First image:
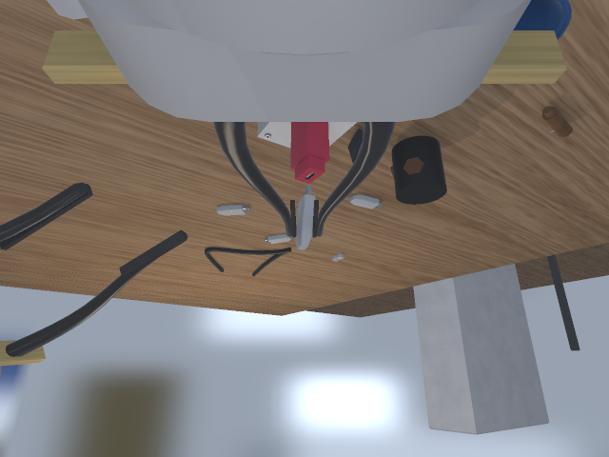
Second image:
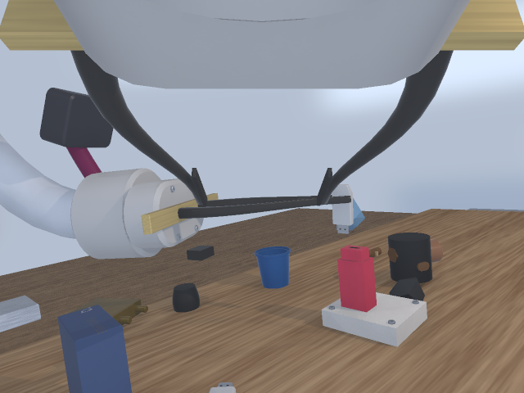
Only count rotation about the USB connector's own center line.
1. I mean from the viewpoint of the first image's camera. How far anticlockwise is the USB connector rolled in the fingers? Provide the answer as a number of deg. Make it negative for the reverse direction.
-16
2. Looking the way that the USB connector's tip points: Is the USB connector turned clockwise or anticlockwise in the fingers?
clockwise
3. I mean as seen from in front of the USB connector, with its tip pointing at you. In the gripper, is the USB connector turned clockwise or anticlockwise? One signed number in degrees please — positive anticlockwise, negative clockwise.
16
